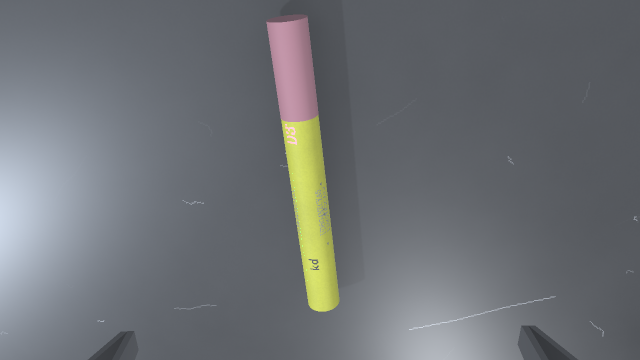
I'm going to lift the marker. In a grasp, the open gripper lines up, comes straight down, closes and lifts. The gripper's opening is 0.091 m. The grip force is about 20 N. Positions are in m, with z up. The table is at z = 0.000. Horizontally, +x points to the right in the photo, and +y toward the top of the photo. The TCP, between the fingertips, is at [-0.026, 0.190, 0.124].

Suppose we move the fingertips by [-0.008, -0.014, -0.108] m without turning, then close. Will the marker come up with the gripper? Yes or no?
No
